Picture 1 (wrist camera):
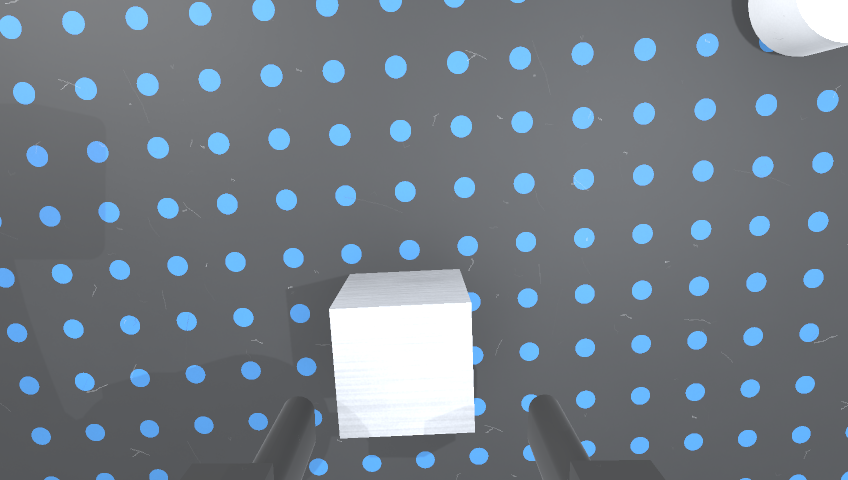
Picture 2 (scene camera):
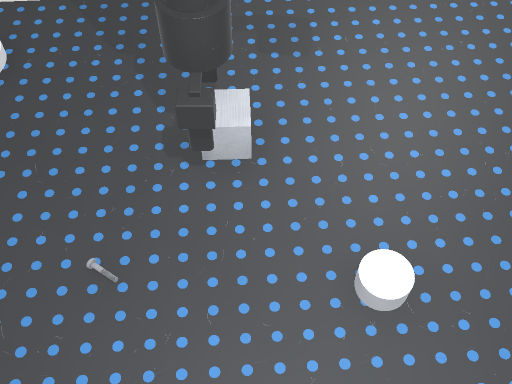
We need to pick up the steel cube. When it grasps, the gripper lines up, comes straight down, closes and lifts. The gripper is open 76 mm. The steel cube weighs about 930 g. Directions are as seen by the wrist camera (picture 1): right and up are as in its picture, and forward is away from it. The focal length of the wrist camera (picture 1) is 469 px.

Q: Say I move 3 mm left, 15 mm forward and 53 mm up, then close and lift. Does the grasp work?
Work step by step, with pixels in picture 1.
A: Open fingertips: [317, 271] and [512, 270]
Their height above the table: 27 mm
Way in: clear.
The fingers overlap it by 23 mm from their tips.
They meet a corner or a slope.
That's too steep for friction to hold.
Answer: No.

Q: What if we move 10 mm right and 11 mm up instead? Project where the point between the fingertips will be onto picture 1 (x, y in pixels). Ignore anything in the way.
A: [450, 391]

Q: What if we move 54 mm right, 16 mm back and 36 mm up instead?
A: [587, 330]
